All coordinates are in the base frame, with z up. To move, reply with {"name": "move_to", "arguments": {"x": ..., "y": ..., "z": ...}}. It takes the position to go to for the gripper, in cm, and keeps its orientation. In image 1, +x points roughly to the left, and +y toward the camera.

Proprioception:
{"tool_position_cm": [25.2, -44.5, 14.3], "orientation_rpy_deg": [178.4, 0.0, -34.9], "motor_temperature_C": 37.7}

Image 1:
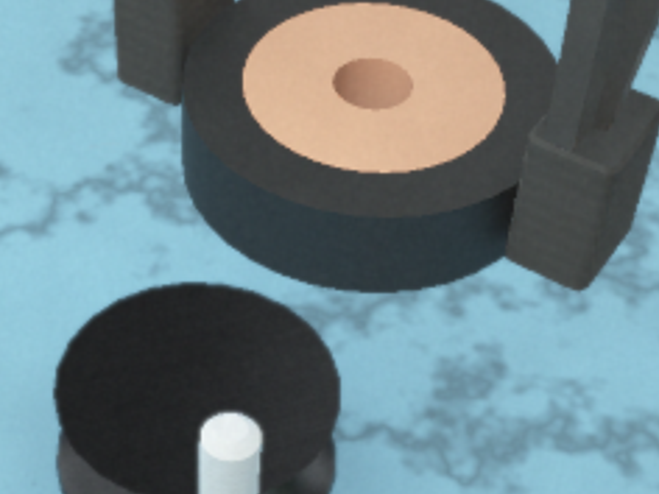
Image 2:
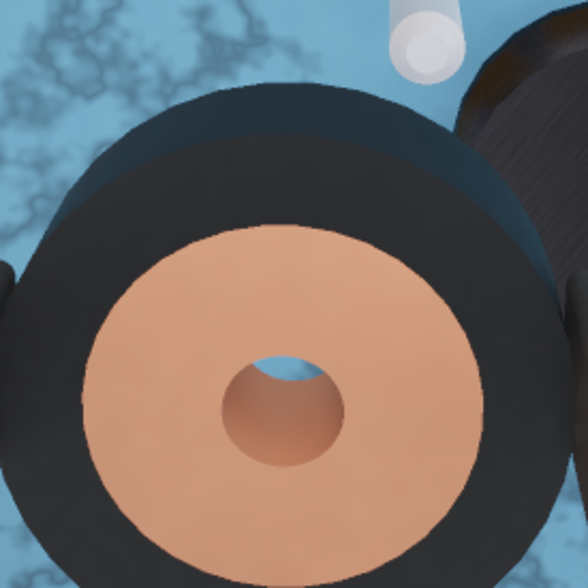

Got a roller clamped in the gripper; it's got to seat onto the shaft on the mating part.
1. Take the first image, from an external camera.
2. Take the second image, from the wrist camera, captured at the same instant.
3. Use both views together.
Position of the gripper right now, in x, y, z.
[25.2, -44.5, 14.3]

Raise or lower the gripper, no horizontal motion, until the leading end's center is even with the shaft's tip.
{"name": "move_to", "arguments": {"x": 25.2, "y": -44.5, "z": 8.9}}
